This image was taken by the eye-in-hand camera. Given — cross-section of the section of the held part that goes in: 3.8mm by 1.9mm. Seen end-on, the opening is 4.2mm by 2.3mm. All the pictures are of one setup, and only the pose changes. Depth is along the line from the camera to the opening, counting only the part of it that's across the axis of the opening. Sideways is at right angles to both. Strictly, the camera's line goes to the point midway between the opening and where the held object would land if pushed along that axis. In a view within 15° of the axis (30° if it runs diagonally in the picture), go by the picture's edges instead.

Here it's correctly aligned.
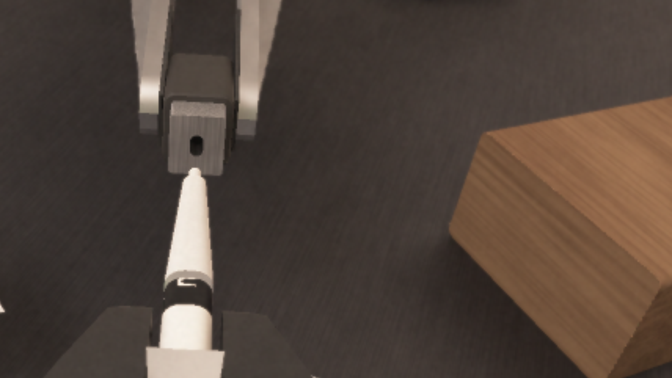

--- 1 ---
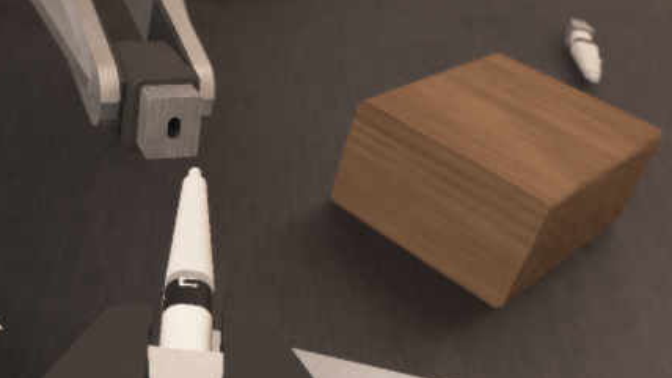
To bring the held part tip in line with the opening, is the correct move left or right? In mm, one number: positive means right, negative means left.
2

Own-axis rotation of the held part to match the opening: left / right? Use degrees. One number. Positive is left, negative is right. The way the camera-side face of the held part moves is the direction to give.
0

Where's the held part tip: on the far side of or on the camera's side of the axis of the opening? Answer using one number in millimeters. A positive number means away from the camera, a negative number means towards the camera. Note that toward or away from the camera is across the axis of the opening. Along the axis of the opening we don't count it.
3

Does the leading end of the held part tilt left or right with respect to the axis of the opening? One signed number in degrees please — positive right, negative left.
18

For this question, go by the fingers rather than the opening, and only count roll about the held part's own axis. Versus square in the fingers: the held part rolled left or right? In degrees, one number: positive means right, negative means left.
3

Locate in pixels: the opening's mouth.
(174, 128)

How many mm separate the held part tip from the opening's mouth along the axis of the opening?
12 mm

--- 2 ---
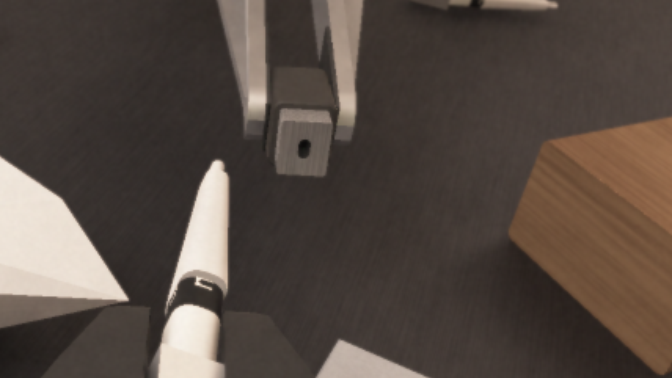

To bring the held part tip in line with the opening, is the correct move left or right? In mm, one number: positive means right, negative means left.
16

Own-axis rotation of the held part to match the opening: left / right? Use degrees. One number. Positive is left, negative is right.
19

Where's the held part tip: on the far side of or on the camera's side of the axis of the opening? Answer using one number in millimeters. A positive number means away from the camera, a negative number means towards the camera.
-10

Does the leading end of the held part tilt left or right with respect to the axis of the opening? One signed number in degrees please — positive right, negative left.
5

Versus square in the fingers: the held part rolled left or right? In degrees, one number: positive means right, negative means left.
18

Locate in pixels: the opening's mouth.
(304, 149)

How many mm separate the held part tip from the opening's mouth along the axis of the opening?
24 mm

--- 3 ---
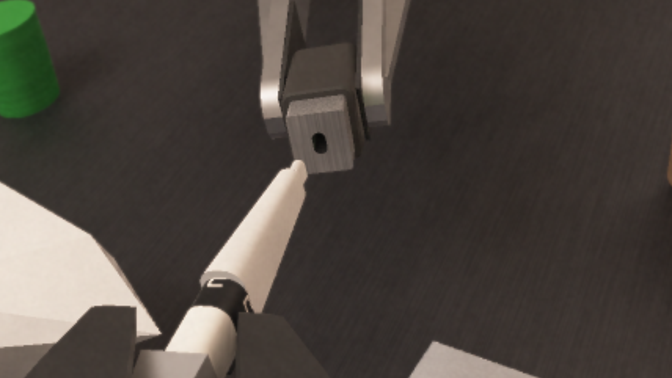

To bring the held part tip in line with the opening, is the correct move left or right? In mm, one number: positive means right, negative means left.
2

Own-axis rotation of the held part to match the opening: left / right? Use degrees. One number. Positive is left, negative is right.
-3

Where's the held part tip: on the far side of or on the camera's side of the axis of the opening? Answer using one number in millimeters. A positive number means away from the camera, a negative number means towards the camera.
0

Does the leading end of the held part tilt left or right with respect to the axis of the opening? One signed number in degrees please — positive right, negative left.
11

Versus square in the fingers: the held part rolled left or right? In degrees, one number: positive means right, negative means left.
-22

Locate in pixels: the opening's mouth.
(319, 143)

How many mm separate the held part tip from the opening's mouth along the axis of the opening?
10 mm

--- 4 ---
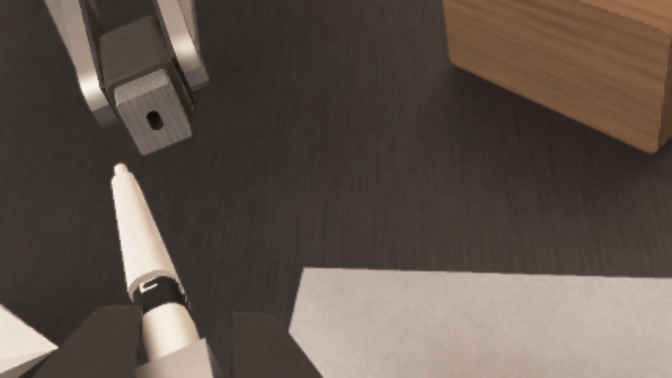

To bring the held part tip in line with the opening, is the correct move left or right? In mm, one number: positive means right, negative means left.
7

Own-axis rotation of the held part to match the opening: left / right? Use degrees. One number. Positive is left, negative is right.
1

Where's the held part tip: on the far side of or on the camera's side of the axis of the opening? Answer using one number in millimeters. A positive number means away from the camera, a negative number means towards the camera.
2

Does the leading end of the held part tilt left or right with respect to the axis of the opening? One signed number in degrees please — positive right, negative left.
-4

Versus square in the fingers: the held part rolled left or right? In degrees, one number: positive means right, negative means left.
-23

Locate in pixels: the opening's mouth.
(155, 120)

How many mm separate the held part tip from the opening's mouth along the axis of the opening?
11 mm

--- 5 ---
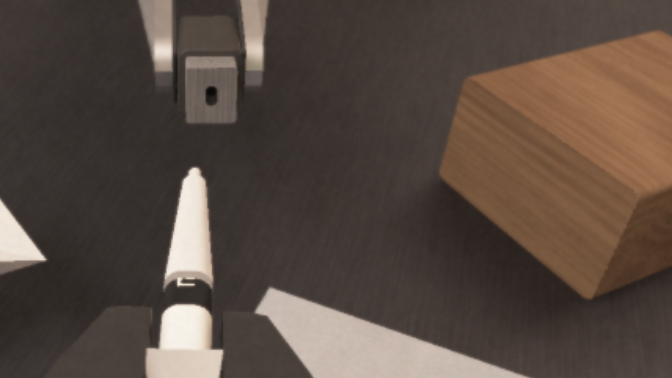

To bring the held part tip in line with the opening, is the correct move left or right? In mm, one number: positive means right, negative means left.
4

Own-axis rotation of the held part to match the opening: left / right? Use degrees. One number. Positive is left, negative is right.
0

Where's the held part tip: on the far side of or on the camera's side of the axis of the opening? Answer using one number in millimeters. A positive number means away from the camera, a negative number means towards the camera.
1

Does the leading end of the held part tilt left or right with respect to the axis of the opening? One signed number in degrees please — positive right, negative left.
4

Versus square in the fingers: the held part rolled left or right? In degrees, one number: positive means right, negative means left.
-2

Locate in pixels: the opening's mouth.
(211, 96)

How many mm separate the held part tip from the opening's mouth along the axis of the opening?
28 mm

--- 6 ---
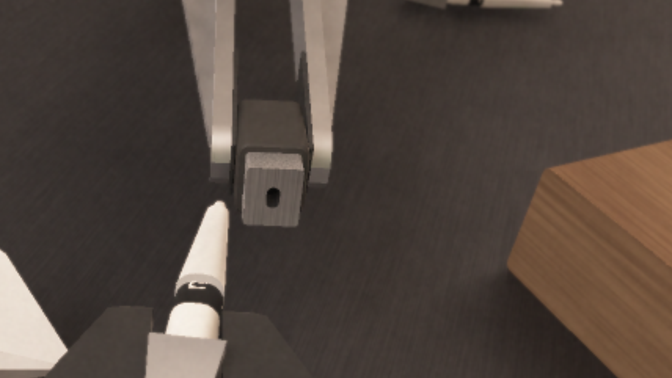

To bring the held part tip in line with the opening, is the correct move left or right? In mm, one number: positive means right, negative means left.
9

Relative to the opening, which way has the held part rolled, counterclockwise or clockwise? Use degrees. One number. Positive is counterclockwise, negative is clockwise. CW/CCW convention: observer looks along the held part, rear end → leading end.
-1

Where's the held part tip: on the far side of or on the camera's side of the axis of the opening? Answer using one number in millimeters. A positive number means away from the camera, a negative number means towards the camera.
-1

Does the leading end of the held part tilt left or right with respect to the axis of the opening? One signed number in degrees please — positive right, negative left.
4

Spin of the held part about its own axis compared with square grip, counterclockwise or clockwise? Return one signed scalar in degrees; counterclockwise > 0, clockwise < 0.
0

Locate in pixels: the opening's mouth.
(272, 197)

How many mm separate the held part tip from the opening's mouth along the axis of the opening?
4 mm
